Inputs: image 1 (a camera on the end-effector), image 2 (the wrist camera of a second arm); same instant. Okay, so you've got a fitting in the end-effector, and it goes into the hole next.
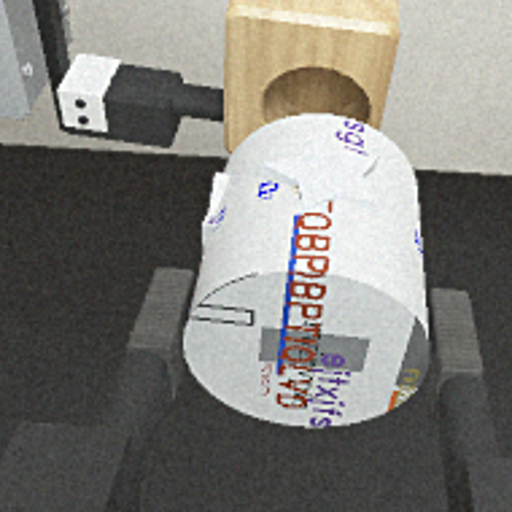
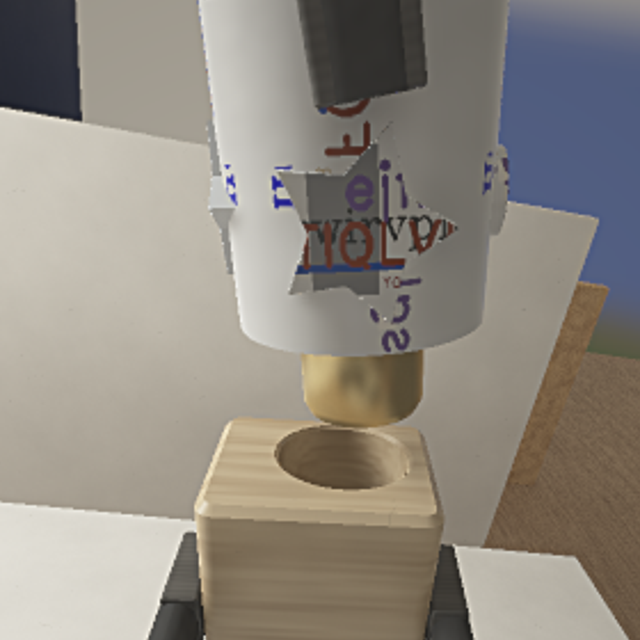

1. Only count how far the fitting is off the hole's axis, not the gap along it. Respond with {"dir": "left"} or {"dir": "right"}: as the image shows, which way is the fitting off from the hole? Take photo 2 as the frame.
{"dir": "right"}

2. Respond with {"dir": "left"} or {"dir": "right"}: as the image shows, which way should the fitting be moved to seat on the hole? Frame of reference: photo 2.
{"dir": "left"}

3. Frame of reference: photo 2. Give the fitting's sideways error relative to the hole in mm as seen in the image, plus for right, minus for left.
+4.2 mm

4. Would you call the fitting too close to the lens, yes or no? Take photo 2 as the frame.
No

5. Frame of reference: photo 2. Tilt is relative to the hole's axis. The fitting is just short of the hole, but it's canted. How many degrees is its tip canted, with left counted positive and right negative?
-6°
